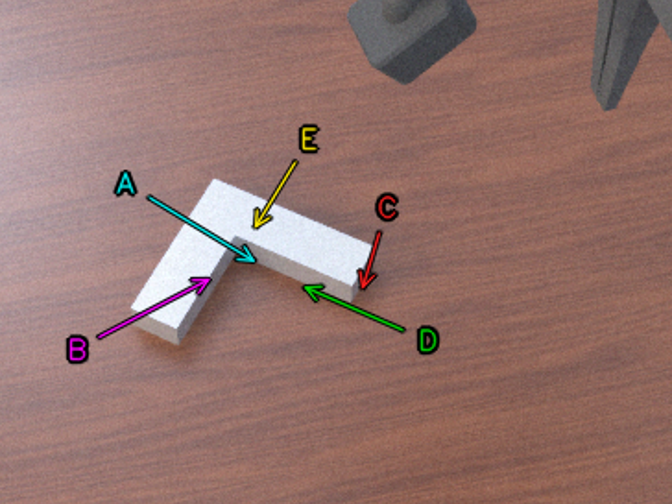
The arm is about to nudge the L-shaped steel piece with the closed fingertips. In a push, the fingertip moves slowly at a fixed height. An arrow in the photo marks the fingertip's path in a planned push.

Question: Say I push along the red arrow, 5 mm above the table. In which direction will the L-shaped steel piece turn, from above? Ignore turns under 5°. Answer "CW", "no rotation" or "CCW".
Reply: CW
